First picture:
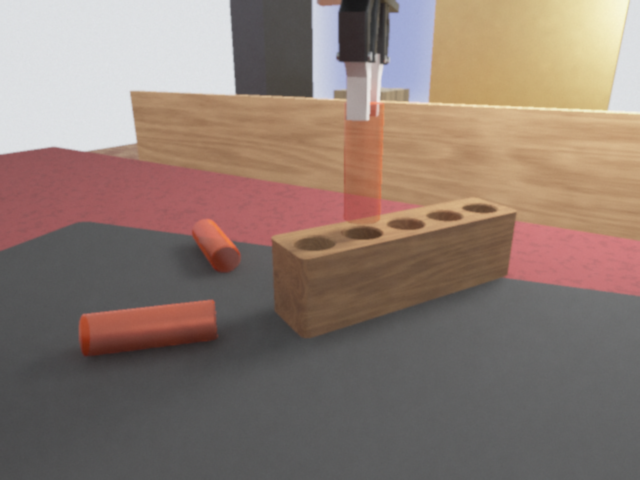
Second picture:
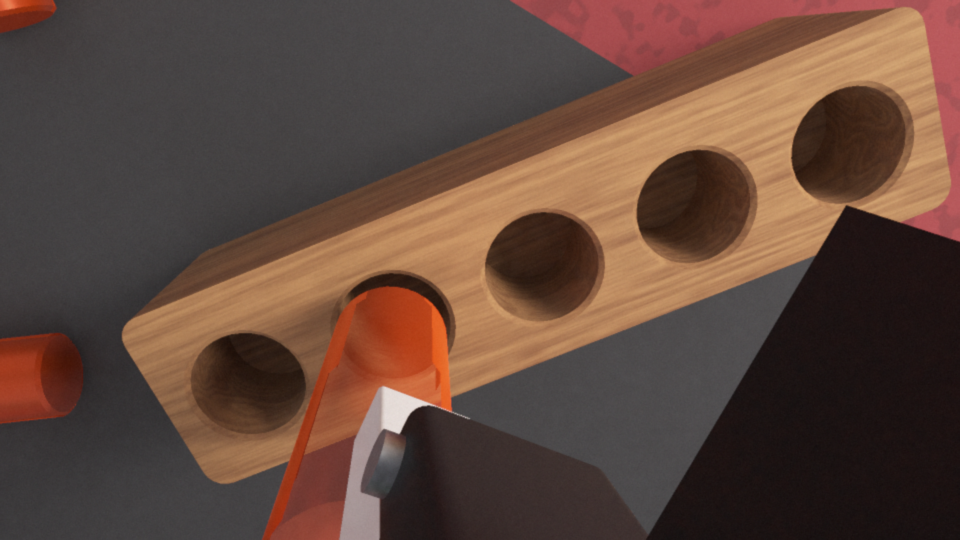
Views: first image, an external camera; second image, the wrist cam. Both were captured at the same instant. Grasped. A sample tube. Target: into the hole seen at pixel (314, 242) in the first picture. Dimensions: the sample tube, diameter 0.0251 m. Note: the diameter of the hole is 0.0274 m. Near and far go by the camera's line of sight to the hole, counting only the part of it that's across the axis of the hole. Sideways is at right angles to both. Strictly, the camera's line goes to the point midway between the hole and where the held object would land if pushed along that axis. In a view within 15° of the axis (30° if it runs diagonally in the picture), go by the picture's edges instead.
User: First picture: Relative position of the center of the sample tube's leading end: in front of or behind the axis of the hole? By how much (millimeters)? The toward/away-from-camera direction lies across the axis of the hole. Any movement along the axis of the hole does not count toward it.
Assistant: 22.2 mm behind

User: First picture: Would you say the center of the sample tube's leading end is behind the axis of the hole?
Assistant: Yes

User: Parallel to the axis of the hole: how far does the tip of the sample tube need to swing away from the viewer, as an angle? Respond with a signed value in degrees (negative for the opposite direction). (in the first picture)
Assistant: 0.8

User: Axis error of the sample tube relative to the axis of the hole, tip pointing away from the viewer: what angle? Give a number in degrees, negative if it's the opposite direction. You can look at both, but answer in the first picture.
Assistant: -0.8

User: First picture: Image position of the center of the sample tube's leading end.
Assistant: [361, 219]

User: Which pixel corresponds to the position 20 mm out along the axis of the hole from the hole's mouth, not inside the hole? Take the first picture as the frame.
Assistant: [313, 213]

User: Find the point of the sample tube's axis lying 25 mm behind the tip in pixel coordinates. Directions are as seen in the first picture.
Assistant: [362, 184]

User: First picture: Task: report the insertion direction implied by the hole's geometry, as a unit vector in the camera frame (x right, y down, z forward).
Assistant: [0.00, 0.94, 0.35]

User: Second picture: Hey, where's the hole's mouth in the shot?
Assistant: [247, 387]

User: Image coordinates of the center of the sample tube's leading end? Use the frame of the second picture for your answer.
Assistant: [391, 337]

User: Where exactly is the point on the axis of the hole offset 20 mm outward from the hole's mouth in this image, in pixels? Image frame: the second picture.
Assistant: [224, 430]

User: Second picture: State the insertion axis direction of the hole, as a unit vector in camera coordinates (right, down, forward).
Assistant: [-0.07, -0.31, 0.95]

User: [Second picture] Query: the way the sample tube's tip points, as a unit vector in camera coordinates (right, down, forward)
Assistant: [-0.07, -0.29, 0.95]

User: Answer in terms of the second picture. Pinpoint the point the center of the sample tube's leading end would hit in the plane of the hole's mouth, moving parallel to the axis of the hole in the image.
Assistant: [392, 322]

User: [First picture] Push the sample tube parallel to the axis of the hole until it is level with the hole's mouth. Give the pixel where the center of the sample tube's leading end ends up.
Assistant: [361, 231]

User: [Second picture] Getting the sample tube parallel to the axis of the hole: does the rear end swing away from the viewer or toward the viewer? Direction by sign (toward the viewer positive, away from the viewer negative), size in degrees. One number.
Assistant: -0.8
